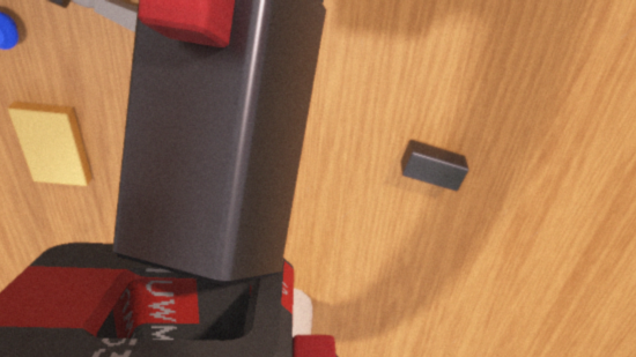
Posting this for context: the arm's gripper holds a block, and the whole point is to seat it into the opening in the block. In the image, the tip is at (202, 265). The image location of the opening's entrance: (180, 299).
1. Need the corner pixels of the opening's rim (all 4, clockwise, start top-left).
(130, 269), (252, 274), (240, 335), (89, 332)

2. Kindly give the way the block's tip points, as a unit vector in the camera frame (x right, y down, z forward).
[-0.20, 0.96, 0.21]

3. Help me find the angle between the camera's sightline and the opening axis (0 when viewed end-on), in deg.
62

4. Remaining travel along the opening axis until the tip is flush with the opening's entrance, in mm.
4.2 mm

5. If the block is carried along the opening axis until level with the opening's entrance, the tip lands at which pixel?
(203, 289)

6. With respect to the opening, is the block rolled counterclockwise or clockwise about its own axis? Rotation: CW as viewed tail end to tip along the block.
clockwise

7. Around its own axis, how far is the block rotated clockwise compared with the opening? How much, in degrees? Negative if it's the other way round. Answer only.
25

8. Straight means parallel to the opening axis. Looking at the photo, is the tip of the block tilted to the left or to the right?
To the left.

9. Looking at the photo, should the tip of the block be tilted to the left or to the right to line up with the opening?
To the right.

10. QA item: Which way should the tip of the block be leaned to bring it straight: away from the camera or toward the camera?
The tip should be leaned 13° away from the camera.

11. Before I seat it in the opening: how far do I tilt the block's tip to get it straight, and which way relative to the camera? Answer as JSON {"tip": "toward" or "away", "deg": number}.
{"tip": "away", "deg": 13}

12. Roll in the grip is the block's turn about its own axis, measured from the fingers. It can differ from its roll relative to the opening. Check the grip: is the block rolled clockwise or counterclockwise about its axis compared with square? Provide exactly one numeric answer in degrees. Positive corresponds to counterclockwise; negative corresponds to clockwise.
-4

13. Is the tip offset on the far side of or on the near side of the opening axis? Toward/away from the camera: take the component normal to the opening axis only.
far side

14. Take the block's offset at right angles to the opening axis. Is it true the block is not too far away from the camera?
No
